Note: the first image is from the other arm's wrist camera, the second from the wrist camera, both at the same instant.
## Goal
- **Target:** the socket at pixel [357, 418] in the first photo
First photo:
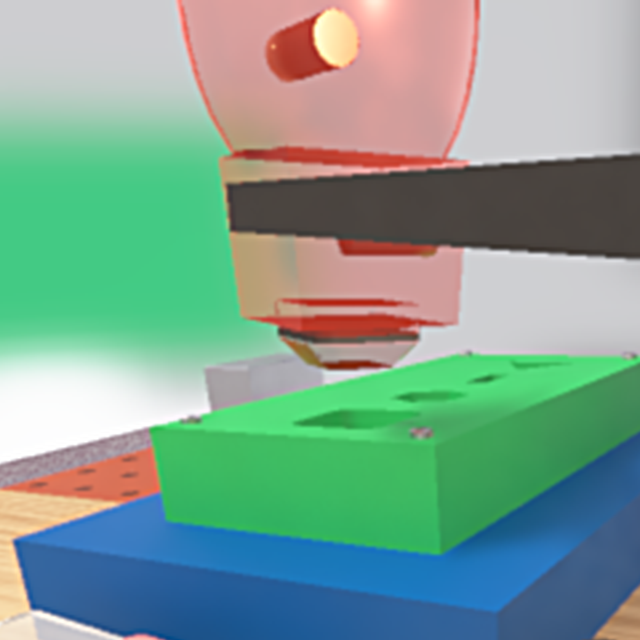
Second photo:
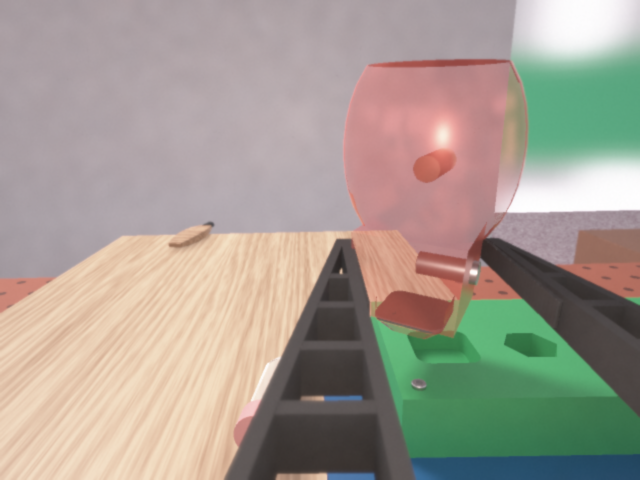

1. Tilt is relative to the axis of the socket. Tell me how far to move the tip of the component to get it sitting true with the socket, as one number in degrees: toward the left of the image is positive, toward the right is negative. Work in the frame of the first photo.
-3°
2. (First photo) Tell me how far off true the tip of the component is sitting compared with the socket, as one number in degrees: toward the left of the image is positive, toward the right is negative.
3°
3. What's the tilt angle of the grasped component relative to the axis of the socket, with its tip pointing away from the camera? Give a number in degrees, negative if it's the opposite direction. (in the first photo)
1
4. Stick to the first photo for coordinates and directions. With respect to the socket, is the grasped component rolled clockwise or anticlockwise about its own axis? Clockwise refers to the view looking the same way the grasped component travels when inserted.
clockwise
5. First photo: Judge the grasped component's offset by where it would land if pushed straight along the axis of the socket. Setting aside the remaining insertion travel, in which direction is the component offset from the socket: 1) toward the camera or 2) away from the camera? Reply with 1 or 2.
1
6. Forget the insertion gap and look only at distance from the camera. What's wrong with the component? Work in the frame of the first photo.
Too close to the camera.
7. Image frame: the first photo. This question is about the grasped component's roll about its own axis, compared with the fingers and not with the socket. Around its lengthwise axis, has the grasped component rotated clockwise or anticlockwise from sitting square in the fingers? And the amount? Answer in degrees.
30° clockwise
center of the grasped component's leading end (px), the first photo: [349, 365]
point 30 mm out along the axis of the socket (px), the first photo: [342, 246]
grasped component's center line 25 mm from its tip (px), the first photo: [343, 202]
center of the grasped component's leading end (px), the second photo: [413, 325]
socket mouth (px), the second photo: [442, 345]
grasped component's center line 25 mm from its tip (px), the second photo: [419, 247]
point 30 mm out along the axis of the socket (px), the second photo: [448, 257]
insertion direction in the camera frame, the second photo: [0.01, 0.96, 0.27]
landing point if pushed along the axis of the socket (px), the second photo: [411, 358]
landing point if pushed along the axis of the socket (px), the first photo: [355, 431]
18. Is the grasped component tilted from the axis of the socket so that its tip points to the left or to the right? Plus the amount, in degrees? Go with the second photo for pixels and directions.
2° left
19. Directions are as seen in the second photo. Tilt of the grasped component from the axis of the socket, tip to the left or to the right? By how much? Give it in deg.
2° left
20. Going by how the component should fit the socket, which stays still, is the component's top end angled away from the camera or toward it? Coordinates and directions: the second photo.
The top end is angled 3 degrees toward the camera.
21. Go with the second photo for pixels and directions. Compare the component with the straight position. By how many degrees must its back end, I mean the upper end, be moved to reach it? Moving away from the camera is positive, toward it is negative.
+3°
